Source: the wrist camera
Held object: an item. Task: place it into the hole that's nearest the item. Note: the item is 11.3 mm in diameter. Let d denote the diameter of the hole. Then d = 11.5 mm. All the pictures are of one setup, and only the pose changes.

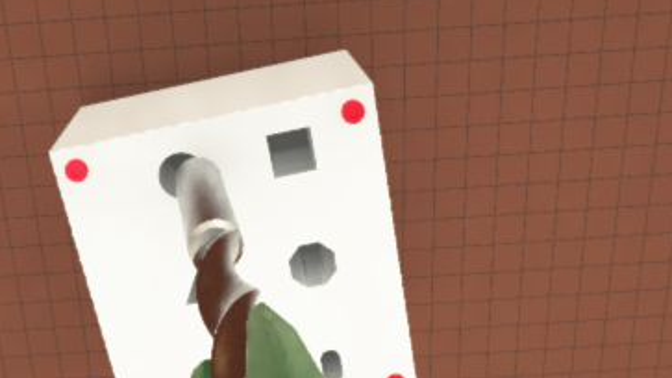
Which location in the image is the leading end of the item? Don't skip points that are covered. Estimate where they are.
x=197, y=179
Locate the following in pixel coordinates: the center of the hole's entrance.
x=181, y=175
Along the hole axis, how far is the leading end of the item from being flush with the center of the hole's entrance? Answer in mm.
2.5 mm

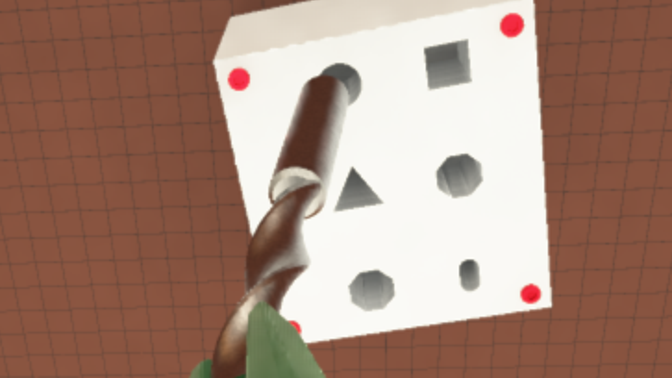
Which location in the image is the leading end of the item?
x=324, y=96
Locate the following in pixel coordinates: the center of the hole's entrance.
x=339, y=86
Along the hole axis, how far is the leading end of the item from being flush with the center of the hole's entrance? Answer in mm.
Unclear when looking along the axis: about 9 to 35 mm. A side view would settle it.

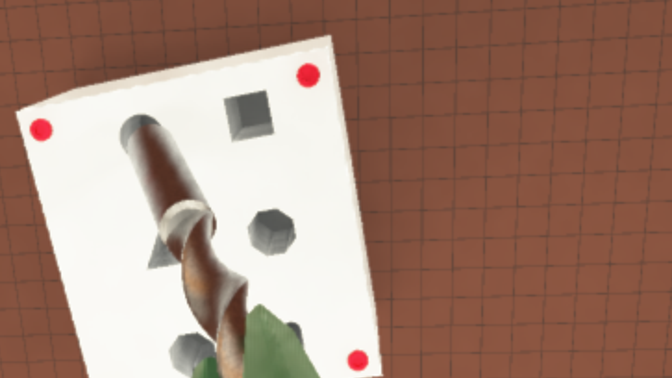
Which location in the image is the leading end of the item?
x=150, y=145
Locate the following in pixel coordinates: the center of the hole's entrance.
x=142, y=137
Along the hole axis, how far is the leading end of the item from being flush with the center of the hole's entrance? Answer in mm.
Unclear when looking along the axis: about 0 to 23 mm. A side view would settle it.

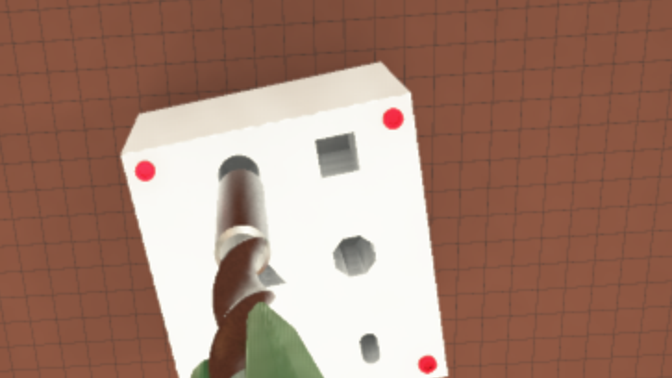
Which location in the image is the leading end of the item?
x=240, y=191
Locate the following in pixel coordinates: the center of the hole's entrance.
x=238, y=175
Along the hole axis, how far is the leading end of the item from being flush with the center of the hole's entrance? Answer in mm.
Unclear when looking along the axis: about 12 to 39 mm. A side view would settle it.
